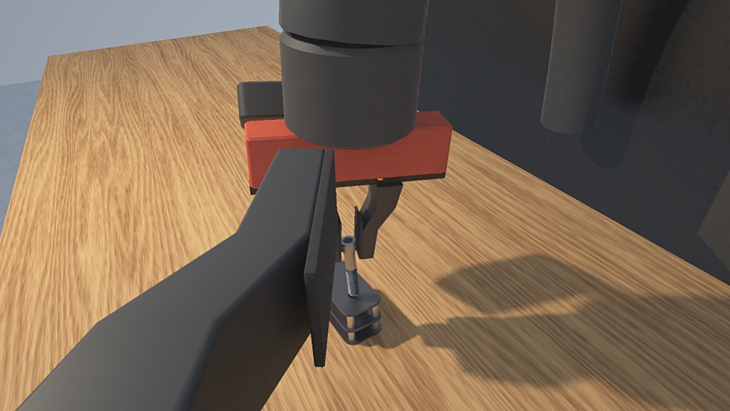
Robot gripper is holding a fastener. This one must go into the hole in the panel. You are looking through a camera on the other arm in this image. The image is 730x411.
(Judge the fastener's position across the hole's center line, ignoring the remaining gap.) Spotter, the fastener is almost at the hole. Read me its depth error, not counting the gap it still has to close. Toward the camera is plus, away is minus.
+2.5 mm

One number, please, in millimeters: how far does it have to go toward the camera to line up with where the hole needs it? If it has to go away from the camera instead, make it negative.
-2.5 mm

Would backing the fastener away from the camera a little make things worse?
No

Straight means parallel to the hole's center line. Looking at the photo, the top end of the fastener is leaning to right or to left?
left
